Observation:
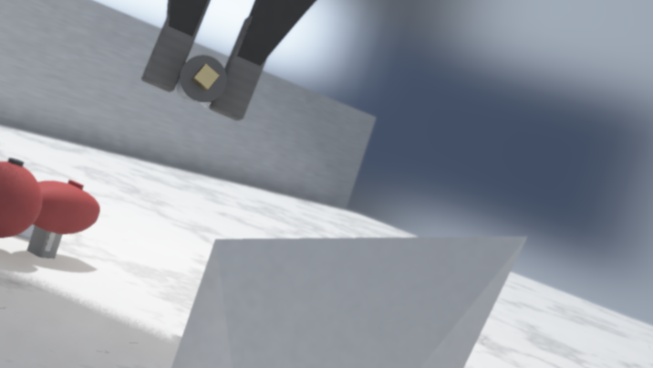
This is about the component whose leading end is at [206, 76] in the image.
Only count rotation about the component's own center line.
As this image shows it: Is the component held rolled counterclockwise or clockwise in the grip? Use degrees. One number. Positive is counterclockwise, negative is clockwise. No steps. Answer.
-17.3

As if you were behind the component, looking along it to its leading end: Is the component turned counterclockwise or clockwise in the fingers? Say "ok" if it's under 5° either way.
counterclockwise

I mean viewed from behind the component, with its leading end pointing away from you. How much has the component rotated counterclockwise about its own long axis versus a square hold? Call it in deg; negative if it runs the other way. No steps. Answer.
17.3

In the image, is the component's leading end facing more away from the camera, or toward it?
toward

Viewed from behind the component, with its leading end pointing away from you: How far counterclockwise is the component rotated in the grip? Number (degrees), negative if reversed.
17.3
